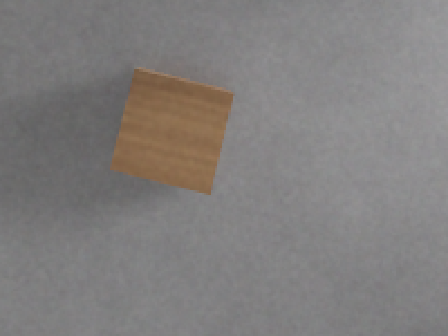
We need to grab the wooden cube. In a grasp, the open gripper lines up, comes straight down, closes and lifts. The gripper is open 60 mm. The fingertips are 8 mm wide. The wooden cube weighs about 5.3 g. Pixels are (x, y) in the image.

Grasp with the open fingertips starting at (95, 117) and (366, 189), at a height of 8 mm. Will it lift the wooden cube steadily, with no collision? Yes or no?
Yes
